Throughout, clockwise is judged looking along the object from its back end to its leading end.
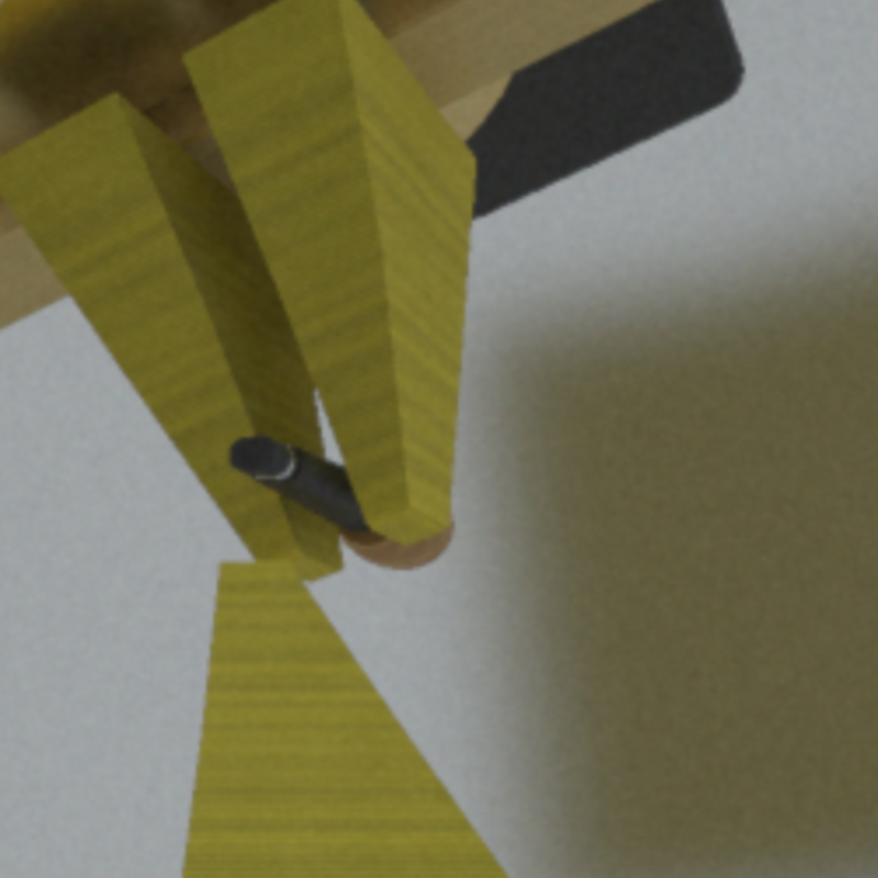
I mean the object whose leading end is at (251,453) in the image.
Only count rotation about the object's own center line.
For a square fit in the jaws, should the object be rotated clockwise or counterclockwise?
Clockwise
